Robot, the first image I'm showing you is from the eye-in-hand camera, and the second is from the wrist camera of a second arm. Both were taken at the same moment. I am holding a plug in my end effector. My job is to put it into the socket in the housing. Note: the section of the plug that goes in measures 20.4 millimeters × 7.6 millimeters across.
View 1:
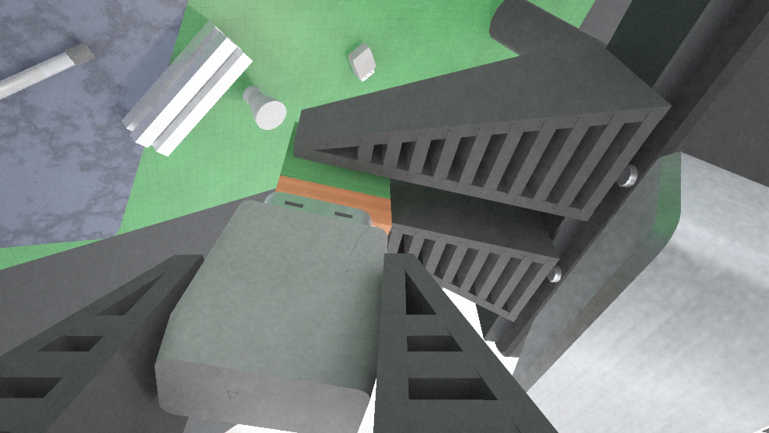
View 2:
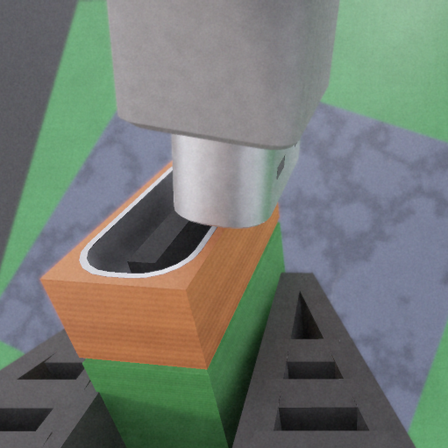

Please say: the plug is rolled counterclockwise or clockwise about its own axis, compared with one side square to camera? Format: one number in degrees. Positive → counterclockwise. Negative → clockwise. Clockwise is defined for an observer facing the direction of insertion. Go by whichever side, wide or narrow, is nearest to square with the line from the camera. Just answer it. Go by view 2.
-13
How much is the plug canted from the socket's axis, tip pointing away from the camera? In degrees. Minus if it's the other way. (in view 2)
-1
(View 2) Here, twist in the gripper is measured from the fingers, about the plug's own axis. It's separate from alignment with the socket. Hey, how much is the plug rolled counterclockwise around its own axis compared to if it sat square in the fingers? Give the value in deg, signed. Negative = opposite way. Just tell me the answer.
-15
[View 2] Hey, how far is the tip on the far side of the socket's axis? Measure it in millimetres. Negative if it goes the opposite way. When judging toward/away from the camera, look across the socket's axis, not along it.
0.2
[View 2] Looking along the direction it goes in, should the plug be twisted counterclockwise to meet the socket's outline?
No.
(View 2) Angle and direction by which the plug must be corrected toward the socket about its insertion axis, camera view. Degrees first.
3° clockwise
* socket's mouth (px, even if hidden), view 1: [328, 233]
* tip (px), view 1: [318, 216]
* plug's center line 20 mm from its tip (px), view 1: [296, 290]
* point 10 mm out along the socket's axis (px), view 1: [324, 271]
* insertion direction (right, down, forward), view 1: [-0.03, -0.68, 0.73]
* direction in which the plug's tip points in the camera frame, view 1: [0.02, -0.55, 0.84]
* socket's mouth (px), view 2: [183, 203]
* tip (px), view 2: [246, 178]
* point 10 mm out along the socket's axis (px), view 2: [156, 93]
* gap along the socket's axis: 1.4 mm
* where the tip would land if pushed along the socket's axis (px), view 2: [248, 191]
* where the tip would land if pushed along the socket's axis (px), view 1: [319, 211]
